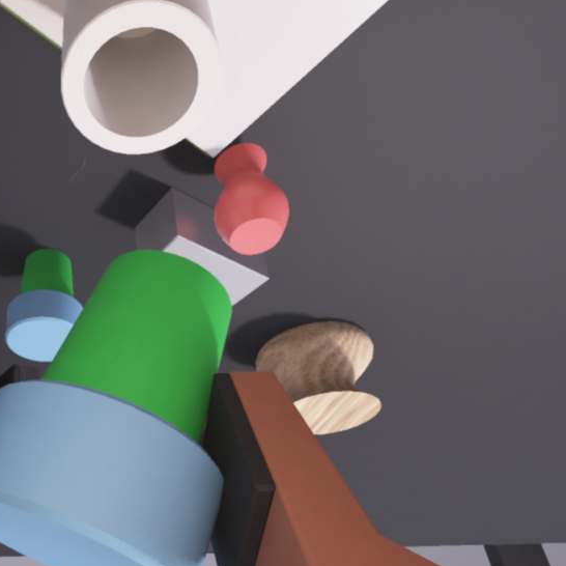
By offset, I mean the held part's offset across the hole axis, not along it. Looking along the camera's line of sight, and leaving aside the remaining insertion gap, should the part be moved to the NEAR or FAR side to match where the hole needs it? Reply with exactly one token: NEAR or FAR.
NEAR
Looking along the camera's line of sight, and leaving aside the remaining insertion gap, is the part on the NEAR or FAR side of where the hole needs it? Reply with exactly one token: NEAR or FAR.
FAR
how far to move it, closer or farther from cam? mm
closer, 0.8 mm
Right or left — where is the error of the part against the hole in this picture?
Right
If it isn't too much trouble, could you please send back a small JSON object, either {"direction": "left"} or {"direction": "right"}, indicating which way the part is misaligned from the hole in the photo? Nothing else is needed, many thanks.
{"direction": "right"}
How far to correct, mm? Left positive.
1.1 mm
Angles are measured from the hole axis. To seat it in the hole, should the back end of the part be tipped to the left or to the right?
right
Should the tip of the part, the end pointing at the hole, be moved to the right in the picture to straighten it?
No
